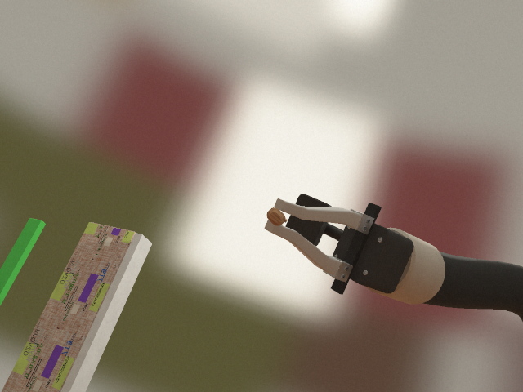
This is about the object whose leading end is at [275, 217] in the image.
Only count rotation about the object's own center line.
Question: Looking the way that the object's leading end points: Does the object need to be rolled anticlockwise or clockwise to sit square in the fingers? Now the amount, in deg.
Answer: 18° clockwise
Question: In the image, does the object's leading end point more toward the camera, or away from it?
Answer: Toward
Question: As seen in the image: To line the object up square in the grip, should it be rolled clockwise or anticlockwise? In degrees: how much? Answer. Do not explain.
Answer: 18° anticlockwise
